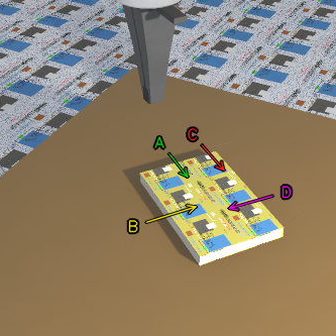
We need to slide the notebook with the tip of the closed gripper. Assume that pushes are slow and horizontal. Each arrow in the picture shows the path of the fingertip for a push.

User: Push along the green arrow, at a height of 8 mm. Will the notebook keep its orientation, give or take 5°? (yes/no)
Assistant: yes
